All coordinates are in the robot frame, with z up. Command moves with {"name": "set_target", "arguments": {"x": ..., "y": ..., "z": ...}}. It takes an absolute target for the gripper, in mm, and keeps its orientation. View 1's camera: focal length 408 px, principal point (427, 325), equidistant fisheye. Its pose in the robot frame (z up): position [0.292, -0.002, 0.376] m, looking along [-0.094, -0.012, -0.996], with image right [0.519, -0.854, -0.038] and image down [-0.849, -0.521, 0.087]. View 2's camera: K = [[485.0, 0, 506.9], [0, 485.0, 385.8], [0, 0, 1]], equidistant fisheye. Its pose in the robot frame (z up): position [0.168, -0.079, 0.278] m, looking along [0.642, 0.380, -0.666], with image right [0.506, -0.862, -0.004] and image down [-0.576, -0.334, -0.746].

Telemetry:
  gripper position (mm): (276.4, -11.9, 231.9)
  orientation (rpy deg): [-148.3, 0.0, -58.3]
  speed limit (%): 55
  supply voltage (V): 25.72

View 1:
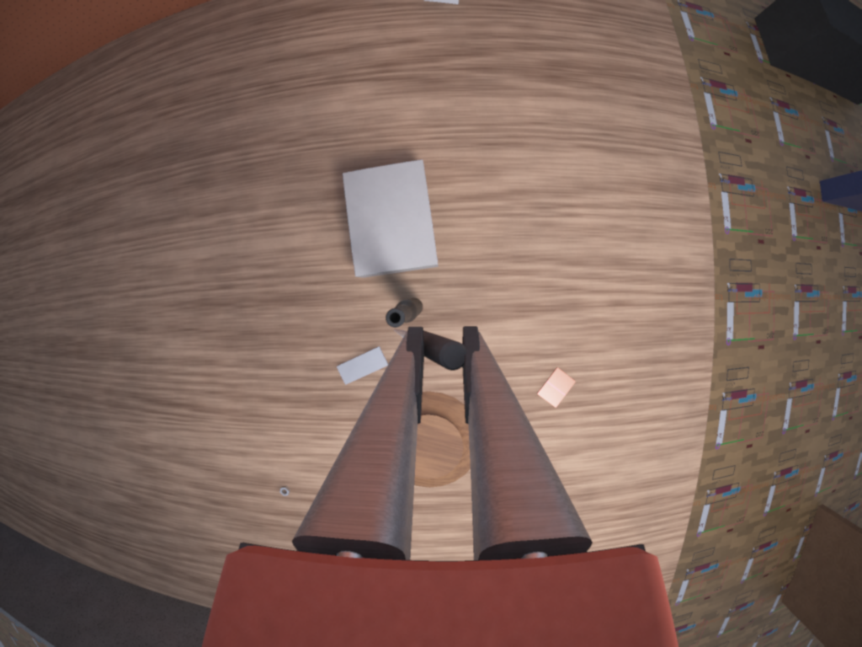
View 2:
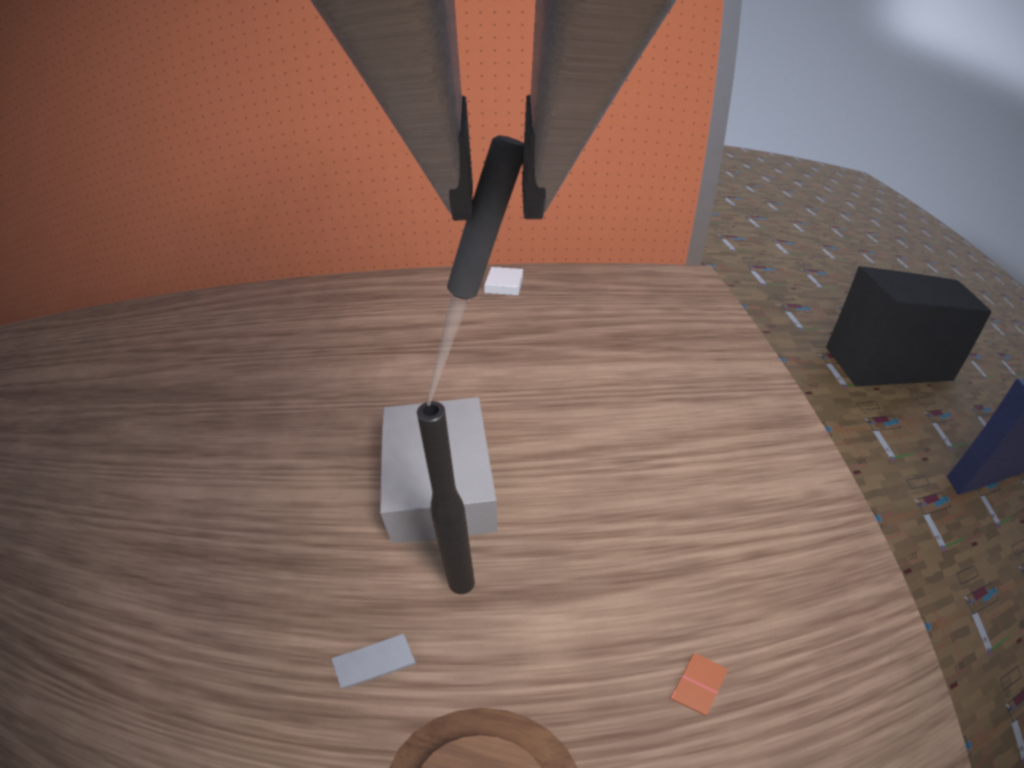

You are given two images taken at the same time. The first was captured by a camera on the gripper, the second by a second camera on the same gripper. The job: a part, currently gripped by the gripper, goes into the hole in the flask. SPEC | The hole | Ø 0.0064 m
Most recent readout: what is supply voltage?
25.72 V
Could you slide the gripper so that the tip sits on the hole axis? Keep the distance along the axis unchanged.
{"name": "set_target", "arguments": {"x": 281.0, "y": -8.3, "z": 231.9}}
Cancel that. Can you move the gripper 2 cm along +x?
{"name": "set_target", "arguments": {"x": 296.4, "y": -11.9, "z": 231.9}}
